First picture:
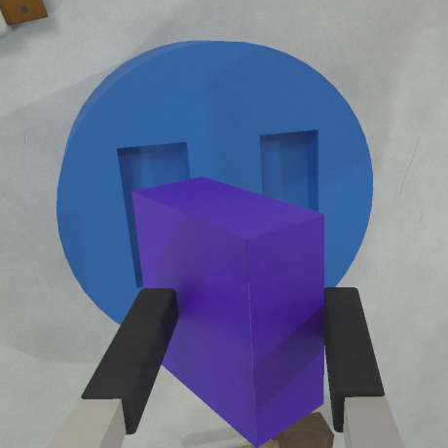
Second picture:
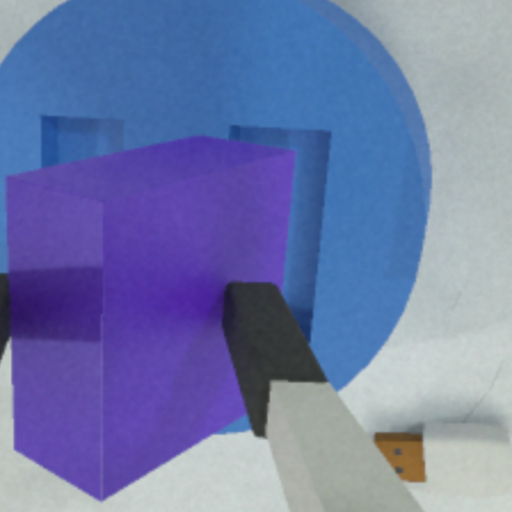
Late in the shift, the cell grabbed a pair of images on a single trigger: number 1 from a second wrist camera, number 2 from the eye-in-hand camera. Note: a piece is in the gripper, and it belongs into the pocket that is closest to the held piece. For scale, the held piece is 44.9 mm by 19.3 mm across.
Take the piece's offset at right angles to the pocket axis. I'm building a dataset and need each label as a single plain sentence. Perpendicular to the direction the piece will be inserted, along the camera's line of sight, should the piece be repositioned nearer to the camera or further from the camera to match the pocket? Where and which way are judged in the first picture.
It should be repositioned nearer to the camera.
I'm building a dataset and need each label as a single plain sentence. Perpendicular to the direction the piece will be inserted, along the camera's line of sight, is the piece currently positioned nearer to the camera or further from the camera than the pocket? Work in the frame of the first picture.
It is positioned further from the camera.
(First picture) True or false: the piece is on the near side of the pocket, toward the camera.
False
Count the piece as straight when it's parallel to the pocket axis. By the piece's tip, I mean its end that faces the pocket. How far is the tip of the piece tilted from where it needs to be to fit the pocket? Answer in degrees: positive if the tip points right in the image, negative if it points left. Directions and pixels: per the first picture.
-21°
